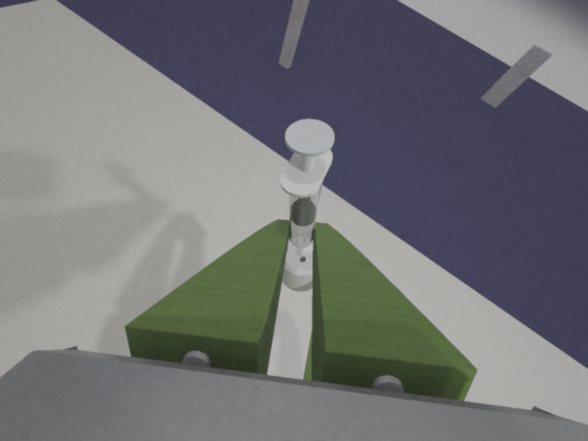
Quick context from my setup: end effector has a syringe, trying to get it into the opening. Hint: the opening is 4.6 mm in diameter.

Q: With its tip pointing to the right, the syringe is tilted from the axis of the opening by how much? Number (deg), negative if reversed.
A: 1
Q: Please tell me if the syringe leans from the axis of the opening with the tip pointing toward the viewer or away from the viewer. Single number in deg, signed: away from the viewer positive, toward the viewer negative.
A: 7
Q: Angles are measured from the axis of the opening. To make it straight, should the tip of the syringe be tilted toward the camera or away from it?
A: The tip should be tilted 7° toward the camera.
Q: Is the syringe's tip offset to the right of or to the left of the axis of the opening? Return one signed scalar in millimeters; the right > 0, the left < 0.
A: -2.3
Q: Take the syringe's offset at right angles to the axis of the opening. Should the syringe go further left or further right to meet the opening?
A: right
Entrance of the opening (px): (302, 259)
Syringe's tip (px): (299, 253)
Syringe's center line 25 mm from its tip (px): (301, 234)
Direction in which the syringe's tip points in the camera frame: [0.03, 0.50, 0.86]
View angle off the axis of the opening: 29°
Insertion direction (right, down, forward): [0.00, 0.60, 0.80]
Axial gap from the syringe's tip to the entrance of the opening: 8.8 mm
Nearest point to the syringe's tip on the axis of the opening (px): (303, 252)
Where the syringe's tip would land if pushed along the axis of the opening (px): (298, 259)
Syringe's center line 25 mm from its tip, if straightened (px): (302, 230)
